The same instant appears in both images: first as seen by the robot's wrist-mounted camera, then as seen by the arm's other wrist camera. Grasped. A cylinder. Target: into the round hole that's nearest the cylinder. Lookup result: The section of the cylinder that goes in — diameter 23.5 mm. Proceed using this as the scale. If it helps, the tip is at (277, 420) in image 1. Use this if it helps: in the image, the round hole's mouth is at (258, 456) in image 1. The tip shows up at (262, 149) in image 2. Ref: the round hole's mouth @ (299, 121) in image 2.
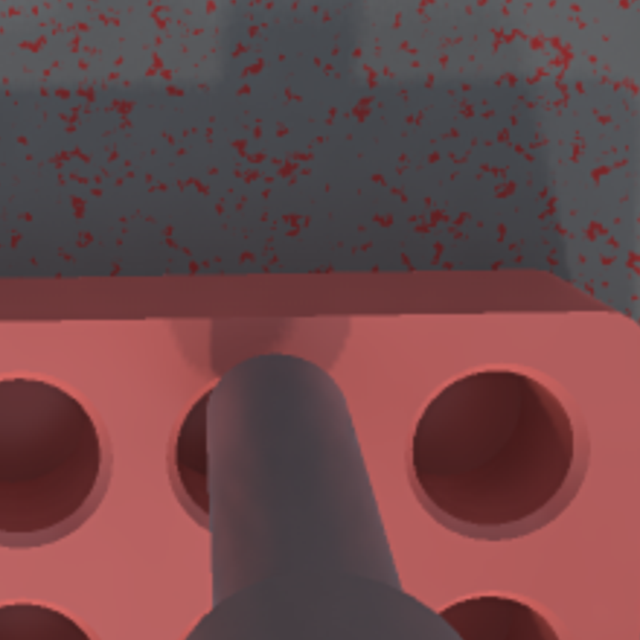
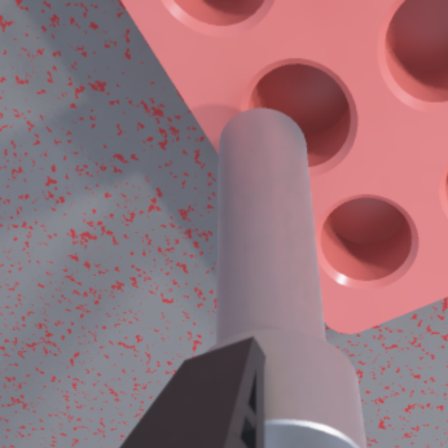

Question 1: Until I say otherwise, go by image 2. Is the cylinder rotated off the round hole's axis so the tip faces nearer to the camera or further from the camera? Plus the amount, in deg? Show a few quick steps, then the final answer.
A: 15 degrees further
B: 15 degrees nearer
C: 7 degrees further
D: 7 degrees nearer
Tip at (262, 149)
50 mm back along its center line: (268, 271)
If it were straight, that would be at (242, 244)
The difference has a component of 21.6 px further from the camera
At about 3.82 px/mm, that's 21.6 / 3.82 = 5.7 mm
Its rear end leans asin(5.7 / 50) = 7° that way, so its tip points nearer to the camera
Answer: D
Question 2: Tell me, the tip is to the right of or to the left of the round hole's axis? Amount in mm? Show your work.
Tip at (262, 149), round hole at (299, 121)
Gap along the axis ≈ 9.8 mm
Pushed straight in, it lands at (266, 134)
Its miss has a component of 29.8 px to the left
Scale that way ≈ 3.69 px/mm
Offset = 29.8 / 3.69 = 8.1 mm
Answer: left, 8.1 mm
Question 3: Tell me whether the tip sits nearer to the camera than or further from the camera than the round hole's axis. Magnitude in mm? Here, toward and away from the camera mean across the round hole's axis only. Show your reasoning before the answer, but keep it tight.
Image 2: tip at (262, 149), round hole at (299, 121)
Image 1: tip at (277, 420), round hole at (258, 456)
Let g be the gap along the axis, d the offset away from image 2's camera, and s the offset to the right in image 2
s ≈ -8.1 mm
In image 2 it looks 8.9 mm out along the axis: 0.38 g + 0.92 d + 0.04 s = 8.9
In image 1 it looks -3.4 mm out along the axis: 0.41 g - 0.86 d + 0.29 s = -3.4
Solving: g = 9.9 mm, d = 5.9 mm
Answer: further, 5.9 mm
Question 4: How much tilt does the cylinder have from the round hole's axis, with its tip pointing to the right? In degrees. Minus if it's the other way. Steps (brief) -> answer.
Tip at (262, 149)
50 mm back along its center line: (268, 271)
If it were straight, that would be at (242, 244)
The difference has a component of 30.5 px to the right
At about 4.45 px/mm, that's 30.5 / 4.45 = 6.9 mm
Its rear end leans asin(6.9 / 50) = 8° that way, so its tip points to the left
Answer: -8
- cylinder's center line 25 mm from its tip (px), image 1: (287, 482)
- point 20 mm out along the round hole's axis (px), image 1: (287, 502)
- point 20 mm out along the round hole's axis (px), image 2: (294, 152)
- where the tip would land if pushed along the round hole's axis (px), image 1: (263, 401)
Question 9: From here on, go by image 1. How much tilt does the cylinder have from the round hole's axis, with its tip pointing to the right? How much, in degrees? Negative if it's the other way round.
10
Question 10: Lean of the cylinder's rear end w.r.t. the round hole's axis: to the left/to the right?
left
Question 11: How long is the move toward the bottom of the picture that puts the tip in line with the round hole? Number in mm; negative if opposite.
10.0
